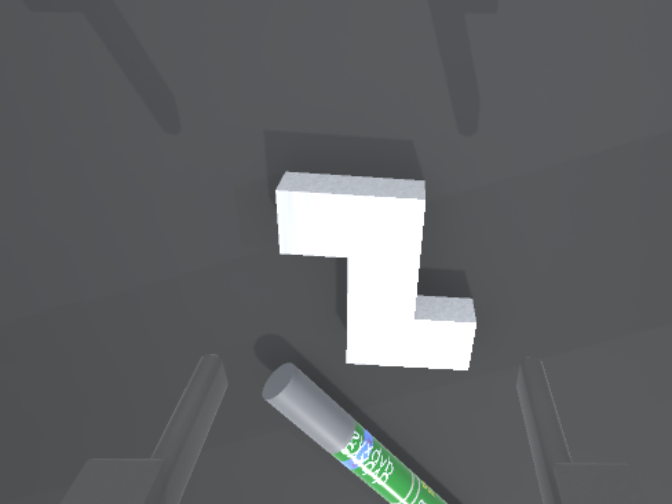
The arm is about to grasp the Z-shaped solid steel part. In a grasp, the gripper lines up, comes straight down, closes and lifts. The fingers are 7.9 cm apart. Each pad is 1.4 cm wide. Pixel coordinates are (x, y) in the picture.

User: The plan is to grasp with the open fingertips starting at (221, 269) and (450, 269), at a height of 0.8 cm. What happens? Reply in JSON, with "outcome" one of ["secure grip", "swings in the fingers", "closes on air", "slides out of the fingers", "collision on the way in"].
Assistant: {"outcome": "secure grip"}
